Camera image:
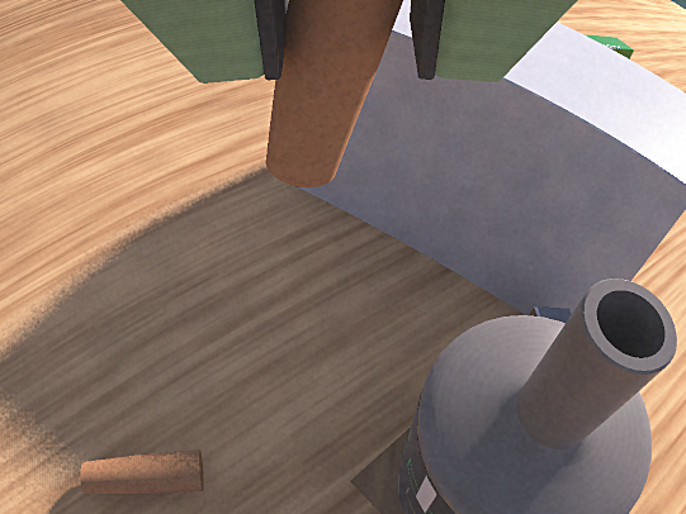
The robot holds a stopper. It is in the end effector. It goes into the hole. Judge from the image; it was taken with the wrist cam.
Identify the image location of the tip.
(301, 165)

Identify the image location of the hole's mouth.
(631, 323)

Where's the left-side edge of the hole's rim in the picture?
(597, 309)

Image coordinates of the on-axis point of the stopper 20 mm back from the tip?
(337, 27)

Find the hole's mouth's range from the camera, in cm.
8.5 cm

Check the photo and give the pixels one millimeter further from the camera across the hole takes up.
5.6

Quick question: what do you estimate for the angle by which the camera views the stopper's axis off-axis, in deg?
53.9 deg

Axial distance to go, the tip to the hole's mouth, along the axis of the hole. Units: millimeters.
12 mm

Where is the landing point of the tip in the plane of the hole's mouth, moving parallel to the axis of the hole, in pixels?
(307, 224)

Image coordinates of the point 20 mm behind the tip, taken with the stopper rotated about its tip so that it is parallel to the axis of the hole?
(288, 34)

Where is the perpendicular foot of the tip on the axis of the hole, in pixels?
(670, 277)

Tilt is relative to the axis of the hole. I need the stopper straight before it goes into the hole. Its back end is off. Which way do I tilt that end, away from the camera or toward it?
Toward the camera.

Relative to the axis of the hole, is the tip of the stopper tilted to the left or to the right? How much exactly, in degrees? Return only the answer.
left, 10.5 deg
